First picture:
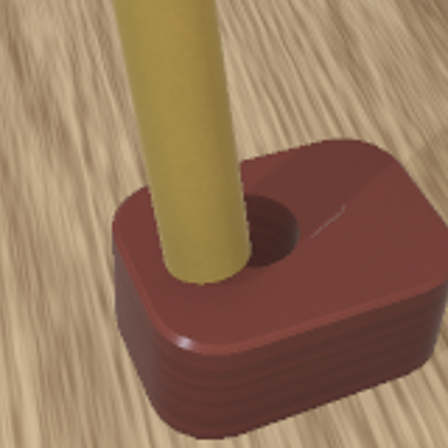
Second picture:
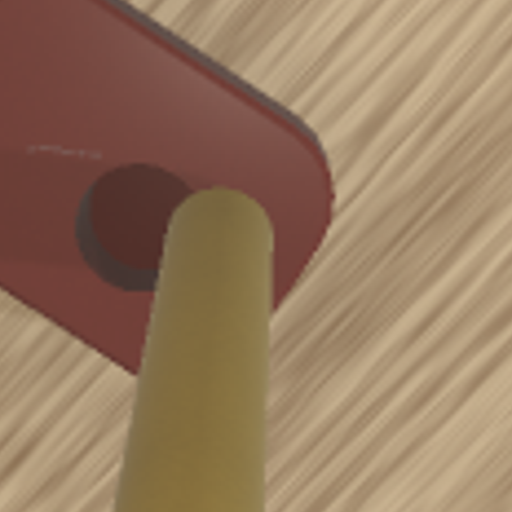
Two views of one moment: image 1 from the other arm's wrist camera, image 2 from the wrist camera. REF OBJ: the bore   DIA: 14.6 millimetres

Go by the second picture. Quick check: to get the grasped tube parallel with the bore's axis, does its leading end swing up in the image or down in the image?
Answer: down
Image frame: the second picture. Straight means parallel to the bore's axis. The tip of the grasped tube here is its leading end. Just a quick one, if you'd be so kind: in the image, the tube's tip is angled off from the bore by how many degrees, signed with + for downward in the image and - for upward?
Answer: -11°
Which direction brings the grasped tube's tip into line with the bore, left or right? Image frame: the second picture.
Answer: left
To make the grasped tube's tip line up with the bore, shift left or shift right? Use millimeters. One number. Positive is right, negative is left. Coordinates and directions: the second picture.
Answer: -9.1
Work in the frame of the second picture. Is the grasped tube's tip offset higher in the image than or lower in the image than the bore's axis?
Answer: lower
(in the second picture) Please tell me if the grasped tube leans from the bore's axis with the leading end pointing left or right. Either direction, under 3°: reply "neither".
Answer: neither
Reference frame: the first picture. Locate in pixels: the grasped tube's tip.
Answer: [207, 253]
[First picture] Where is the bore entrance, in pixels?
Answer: [248, 229]
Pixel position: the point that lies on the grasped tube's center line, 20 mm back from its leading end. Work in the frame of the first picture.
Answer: [187, 134]
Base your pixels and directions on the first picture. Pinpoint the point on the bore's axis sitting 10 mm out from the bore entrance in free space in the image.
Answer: [252, 179]
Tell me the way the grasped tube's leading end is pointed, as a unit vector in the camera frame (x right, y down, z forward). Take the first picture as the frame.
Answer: [0.05, 0.81, 0.58]
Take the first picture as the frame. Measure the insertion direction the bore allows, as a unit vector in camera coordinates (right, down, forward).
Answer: [-0.12, 0.75, 0.65]
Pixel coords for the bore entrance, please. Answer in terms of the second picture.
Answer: [139, 228]
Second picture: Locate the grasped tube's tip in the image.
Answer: [219, 238]
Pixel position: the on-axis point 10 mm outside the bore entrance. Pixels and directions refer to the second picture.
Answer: [132, 240]
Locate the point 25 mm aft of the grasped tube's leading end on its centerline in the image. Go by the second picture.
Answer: [210, 320]
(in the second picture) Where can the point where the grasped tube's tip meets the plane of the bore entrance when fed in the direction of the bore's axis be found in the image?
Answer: [220, 235]
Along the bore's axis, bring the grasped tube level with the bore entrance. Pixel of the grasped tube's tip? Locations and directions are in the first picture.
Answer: [207, 266]
